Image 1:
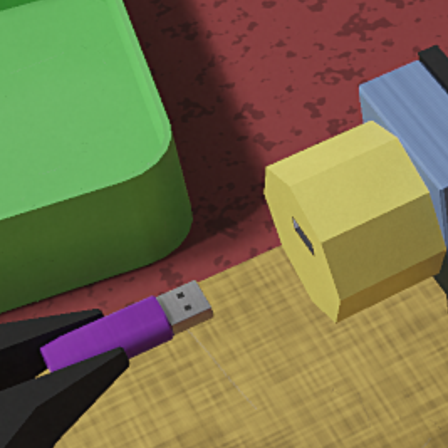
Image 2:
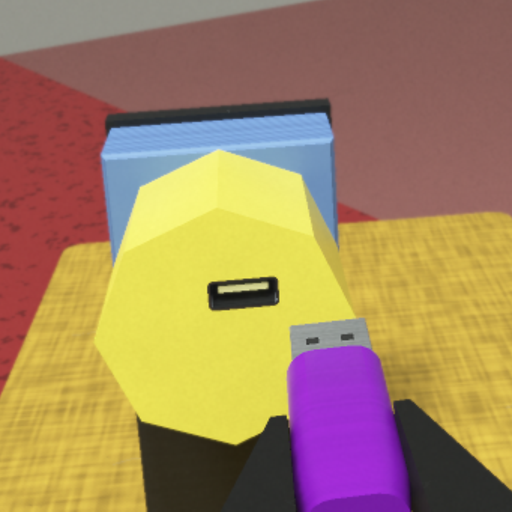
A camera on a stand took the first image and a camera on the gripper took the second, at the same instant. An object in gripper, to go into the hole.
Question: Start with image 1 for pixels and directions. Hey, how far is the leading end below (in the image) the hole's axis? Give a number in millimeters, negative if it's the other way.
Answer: 4.0
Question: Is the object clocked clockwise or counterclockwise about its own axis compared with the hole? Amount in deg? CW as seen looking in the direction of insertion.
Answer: Counterclockwise, 2 degrees
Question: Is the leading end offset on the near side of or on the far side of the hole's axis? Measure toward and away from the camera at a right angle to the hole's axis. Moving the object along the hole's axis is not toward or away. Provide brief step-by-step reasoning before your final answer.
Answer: Image 1: leading end at (205, 298), hole at (303, 236)
Image 2: leading end at (328, 333), hole at (243, 293)
Let g be the gap along the axis, d the offset away from image 1's camera, and s the offset downward in image 1
s ≈ 4.0 mm
In image 1 it looks 31.2 mm out along the axis: 0.98 g + 0.21 d = 31.2
In image 2 it looks 13.0 mm across the axis (right is positive): -0.63 d + 0.78 s = 13.0
Solving: g = 35.2 mm, d = -15.7 mm
Answer: Near side
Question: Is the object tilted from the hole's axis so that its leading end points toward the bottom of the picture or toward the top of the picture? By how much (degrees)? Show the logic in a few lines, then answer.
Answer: Leading end at (205, 298)
30 mm back along its center line: (101, 345)
If it were straight, that would be at (101, 346)
The difference has a component of 1.6 px toward the top of the picture
At about 3.72 px/mm, that's 1.6 / 3.72 = 0.4 mm
Its rear end leans asin(0.4 / 30) = 1° that way, so its leading end points toward the bottom of the picture
Answer: Down, 1 degree
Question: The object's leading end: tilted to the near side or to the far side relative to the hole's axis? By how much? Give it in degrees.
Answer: Near side, 1 degree
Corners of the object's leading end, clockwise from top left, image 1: (195, 279), (211, 306), (214, 317), (198, 290)
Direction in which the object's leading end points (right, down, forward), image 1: [0.85, -0.37, 0.37]
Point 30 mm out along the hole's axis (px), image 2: (246, 376)
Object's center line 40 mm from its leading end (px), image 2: (353, 501)
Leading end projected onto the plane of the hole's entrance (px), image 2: (310, 243)
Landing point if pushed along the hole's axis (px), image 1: (320, 244)
